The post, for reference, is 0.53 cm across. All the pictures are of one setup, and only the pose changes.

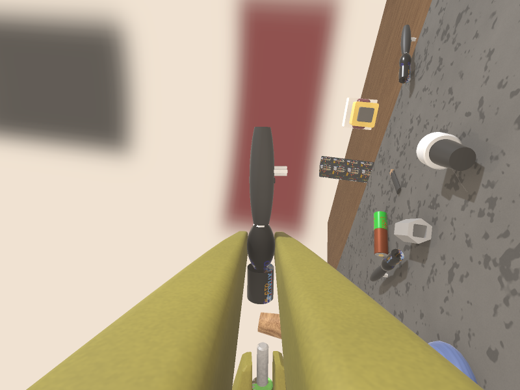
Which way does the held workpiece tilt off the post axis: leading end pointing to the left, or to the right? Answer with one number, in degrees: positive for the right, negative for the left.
0
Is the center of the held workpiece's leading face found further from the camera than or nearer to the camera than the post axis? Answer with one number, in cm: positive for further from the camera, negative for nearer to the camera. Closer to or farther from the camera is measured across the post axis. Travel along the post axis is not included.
0.04
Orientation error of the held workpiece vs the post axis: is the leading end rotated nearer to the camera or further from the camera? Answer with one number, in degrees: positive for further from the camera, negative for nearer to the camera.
0
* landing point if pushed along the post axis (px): [259, 344]
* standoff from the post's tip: 2.33 cm

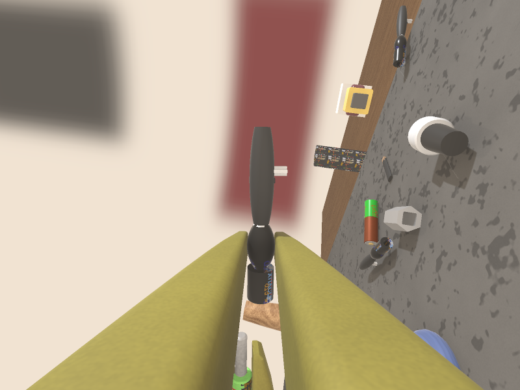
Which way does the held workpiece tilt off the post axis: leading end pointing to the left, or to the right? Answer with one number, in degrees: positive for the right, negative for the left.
1
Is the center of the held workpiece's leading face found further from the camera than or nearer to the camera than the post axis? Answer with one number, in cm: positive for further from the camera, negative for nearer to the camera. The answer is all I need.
0.46
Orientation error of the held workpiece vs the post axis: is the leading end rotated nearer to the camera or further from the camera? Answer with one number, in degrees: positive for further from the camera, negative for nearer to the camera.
-2
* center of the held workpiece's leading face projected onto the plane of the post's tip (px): [259, 327]
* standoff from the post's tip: 1.52 cm

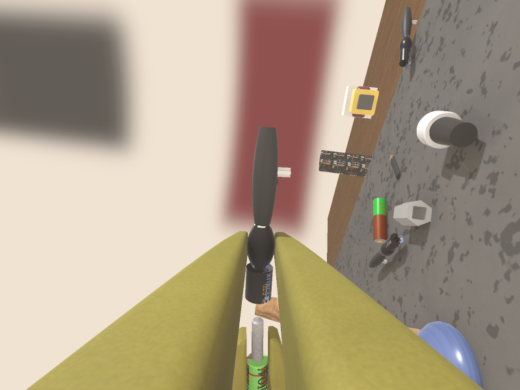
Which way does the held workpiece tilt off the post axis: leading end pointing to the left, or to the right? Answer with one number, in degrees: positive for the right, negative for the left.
-2
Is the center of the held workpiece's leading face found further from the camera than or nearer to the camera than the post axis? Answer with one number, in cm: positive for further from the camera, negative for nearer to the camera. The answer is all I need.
0.15
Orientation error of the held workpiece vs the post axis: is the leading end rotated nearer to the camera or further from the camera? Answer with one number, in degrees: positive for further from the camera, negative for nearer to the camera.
0
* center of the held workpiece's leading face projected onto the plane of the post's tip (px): [257, 317]
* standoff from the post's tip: 1.00 cm

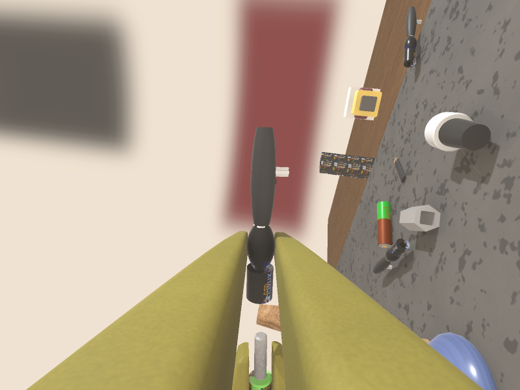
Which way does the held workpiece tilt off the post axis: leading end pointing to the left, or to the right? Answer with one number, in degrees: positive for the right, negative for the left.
-1
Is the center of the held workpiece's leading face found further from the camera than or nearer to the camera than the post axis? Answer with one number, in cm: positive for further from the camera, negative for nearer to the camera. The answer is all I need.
1.01
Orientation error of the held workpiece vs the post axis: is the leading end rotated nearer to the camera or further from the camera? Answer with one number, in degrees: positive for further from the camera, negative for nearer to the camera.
1
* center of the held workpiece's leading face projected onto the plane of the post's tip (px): [258, 319]
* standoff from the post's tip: 1.11 cm
